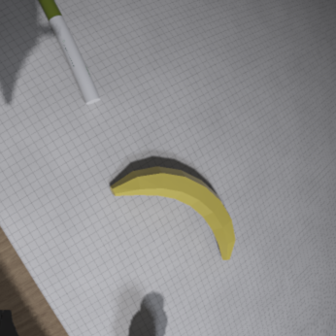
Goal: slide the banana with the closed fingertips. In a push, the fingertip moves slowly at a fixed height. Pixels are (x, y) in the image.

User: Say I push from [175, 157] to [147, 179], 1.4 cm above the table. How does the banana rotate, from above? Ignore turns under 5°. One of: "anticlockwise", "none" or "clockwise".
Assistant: anticlockwise

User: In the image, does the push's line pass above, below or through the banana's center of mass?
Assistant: Above it

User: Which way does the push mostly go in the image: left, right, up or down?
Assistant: left
